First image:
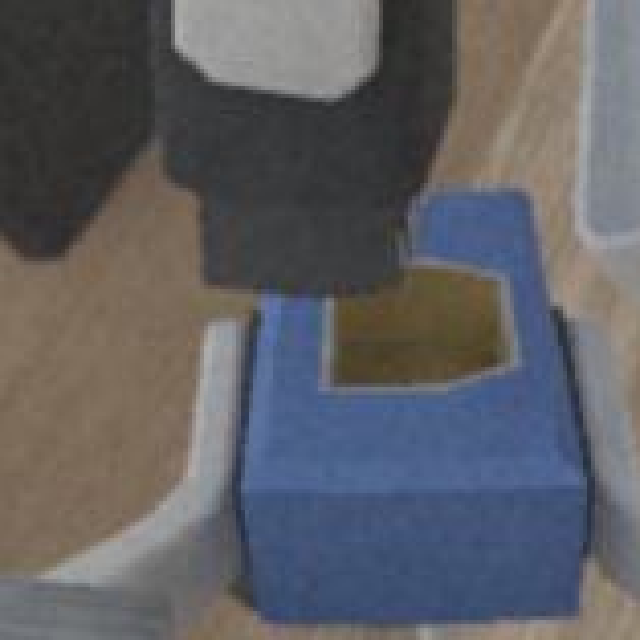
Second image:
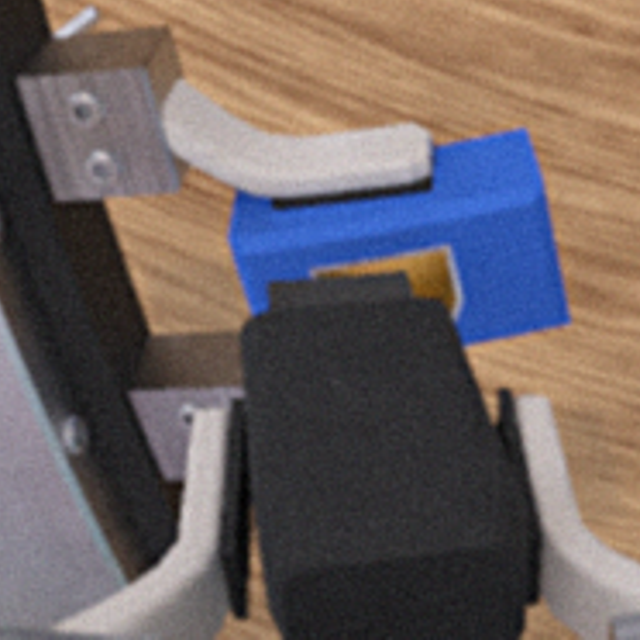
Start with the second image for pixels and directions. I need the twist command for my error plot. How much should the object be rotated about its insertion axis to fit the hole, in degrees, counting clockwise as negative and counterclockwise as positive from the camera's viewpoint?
10°

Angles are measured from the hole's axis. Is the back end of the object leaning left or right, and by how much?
Right, 7°

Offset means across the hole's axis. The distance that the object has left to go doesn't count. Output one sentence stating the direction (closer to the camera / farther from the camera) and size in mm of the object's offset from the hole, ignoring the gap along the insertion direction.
The object is 5.2 mm closer to the camera.

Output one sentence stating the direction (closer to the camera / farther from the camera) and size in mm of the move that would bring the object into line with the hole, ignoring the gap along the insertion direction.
Move it 5.2 mm farther from the camera.

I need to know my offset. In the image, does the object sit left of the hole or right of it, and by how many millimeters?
Left of it, 5.9 mm
